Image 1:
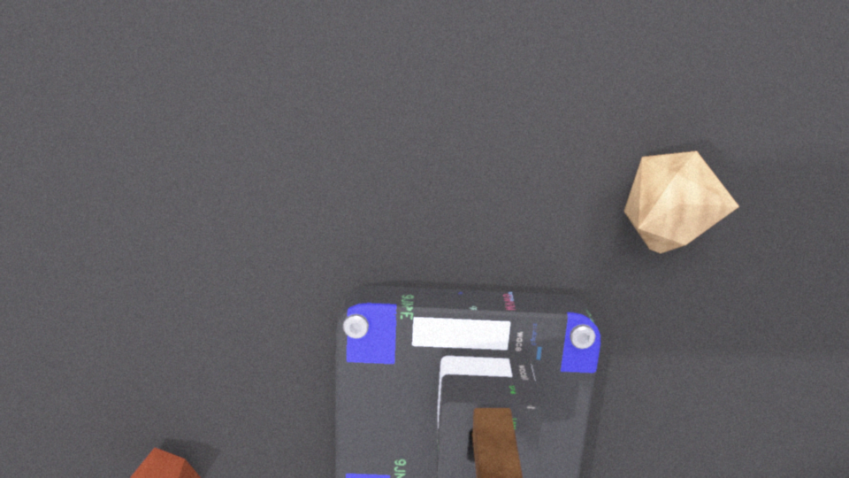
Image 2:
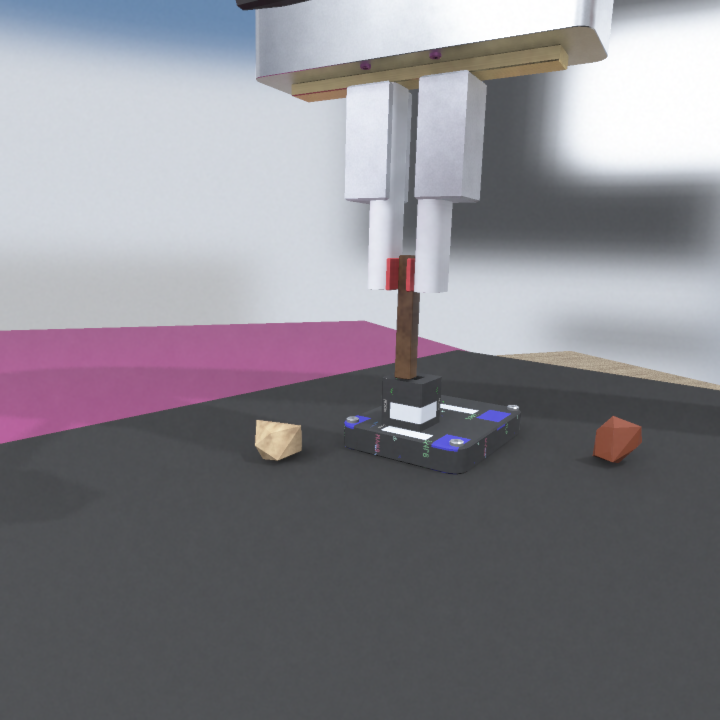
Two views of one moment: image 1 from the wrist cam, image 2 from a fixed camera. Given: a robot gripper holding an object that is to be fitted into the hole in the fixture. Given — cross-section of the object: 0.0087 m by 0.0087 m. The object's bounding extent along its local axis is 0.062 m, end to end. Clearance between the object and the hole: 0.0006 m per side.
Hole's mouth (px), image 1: [488, 446]
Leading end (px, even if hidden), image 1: [491, 422]
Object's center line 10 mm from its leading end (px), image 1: [495, 449]
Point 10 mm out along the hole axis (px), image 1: [492, 474]
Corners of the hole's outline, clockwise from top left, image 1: [469, 427], [511, 429], [507, 463], [466, 462]
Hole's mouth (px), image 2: [412, 377]
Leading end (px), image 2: [405, 377]
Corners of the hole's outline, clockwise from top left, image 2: [399, 377], [408, 374], [425, 376], [416, 380]
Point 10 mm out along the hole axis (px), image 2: [413, 358]
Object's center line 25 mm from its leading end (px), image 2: [407, 328]
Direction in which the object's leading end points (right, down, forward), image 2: [-0.03, 0.98, 0.19]
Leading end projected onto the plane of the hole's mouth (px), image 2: [405, 379]
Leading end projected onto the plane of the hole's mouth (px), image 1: [491, 419]

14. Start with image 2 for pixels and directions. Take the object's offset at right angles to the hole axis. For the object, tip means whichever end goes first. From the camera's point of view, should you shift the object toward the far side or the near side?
The far side

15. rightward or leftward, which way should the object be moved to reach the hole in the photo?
rightward

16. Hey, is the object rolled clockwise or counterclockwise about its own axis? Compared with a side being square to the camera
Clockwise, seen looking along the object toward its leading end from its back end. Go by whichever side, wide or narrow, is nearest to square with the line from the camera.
Clockwise

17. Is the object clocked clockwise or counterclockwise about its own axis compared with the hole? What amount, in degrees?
3.0° counterclockwise

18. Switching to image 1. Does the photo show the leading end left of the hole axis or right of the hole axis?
Right

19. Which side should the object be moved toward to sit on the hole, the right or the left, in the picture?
left
